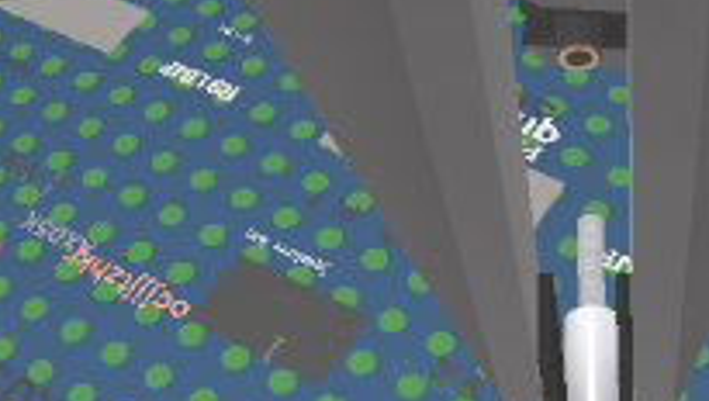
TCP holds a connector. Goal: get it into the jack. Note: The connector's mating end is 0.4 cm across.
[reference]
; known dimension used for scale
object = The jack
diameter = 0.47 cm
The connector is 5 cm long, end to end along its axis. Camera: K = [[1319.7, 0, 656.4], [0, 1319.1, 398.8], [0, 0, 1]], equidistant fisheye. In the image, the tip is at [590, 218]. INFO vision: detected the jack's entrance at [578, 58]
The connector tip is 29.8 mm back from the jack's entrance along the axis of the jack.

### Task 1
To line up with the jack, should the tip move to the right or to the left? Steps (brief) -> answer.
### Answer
Tip at [590, 218], jack at [578, 58]
Gap along the axis ≈ 29.8 mm
Pushed straight in, it lands at [588, 67]
Its miss has a component of 9.3 px to the right
Scale that way ≈ 5.92 px/mm
Offset = 9.3 / 5.92 = 1.6 mm
So: Left
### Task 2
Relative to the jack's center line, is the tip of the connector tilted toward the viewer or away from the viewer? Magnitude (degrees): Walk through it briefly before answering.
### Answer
If it were straight, the connector would be seen about 60° from end-on
It's seen about 58° from end-on
Its tail end leans 60 - 58 = 2° toward the viewer, so its tip points away from the viewer
So: 2 degrees away
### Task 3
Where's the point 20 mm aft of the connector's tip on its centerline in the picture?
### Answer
[592, 330]
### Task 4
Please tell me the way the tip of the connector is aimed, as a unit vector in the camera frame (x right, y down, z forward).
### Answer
[-0.03, -0.92, 0.40]
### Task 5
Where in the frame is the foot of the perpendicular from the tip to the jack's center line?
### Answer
[580, 209]
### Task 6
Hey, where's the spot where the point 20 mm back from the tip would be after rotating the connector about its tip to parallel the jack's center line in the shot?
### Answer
[592, 331]
